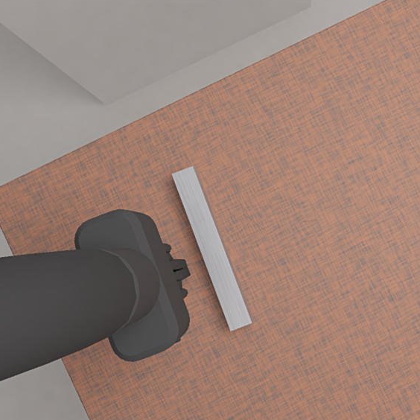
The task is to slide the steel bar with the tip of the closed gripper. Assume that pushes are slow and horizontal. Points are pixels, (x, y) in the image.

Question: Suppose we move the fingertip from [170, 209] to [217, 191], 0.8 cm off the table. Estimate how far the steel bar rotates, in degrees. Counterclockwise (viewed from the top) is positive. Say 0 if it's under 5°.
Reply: -25
